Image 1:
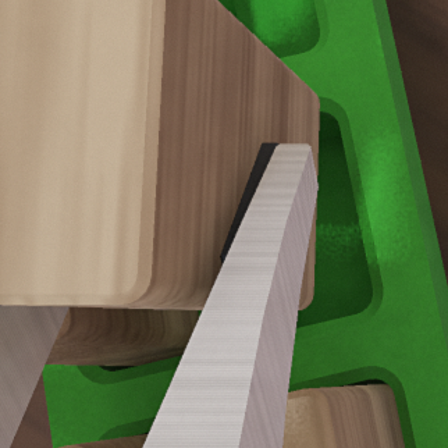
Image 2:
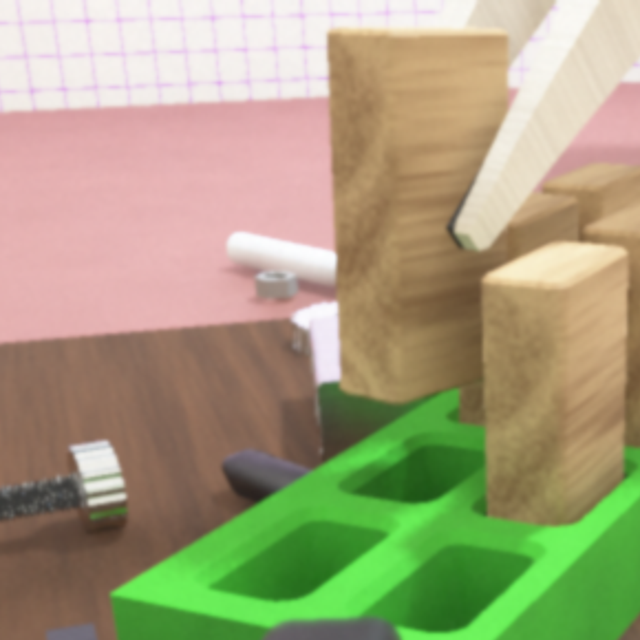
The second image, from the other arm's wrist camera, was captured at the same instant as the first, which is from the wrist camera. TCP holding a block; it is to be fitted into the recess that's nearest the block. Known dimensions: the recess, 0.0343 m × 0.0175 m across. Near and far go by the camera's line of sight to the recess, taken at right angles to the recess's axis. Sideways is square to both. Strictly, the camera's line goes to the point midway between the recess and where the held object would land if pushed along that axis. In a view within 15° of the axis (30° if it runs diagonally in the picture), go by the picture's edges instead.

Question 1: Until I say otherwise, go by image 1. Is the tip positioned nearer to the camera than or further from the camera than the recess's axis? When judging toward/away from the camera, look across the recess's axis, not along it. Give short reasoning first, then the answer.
Image 1: tip at (264, 198), recess at (300, 216)
Image 2: tip at (425, 383), recess at (425, 465)
Let g be the gap along the axis, d the offset away from image 1's camera, and s the offset downward in image 1
s ≈ 0.4 mm
In image 1 it looks 5.8 mm out along the axis: 0.28 g + 0.96 d = 5.8
In image 2 it looks 15.5 mm out along the axis: 0.94 g - 0.33 d + 0.11 s = 15.5
Solving: g = 16.8 mm, d = 1.1 mm
So: Further
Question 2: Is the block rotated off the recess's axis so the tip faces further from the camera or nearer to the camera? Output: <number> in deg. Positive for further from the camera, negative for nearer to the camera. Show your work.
Tip at (264, 198)
50 mm back along its center line: (121, 138)
If it were straight, that would be at (119, 113)
The difference has a component of 14.7 px nearer to the camera
At about 9.8 px/mm, that's 14.7 / 9.8 = 1.5 mm
Its rear end leans asin(1.5 / 50) = 2° that way, so its tip points further from the camera
So: +2
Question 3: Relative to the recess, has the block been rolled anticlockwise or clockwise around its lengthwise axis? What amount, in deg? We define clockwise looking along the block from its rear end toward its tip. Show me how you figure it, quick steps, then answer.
Across its tip, its midline runs from (260, 305) to (268, 94)
Matched to the recess, that would run from (284, 302) to (243, 97)
So it's rolled about 13° clockwise
So: 13° clockwise
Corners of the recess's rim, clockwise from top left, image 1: (228, 128), (333, 104), (374, 308), (265, 334)
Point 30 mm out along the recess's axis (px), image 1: (244, 183)
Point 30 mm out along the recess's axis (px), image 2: (418, 312)
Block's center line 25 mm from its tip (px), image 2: (423, 247)
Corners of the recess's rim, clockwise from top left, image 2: (341, 488), (426, 433), (503, 444), (424, 501)
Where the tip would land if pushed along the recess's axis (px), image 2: (428, 466)
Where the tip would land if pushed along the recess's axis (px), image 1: (293, 215)
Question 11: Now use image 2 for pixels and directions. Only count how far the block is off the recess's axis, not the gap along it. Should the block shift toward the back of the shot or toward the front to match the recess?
Toward the back
